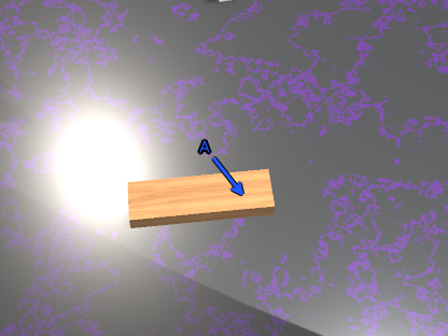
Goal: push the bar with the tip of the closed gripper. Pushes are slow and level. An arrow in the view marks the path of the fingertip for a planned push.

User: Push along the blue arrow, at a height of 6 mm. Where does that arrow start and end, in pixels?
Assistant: From (214, 158) to (241, 193)

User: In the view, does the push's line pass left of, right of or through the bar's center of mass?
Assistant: Right of it

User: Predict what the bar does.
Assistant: It slides, and turns clockwise by about 20° (seen from above).
